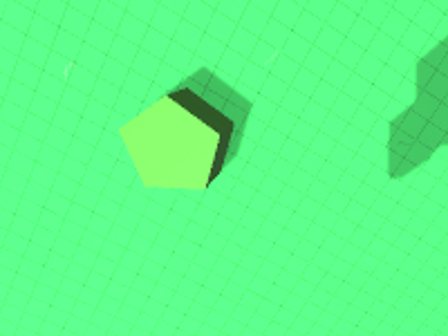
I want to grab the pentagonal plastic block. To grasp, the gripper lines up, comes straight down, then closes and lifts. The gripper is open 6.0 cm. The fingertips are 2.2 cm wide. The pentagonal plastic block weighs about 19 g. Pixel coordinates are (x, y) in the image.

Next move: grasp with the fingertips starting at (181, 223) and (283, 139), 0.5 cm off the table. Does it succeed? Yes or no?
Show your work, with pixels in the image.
Way in: clear.
The fingers overlap it by 2.0 cm from their tips.
They only catch its edge, so the first finger pushes it aside.
Answer: No
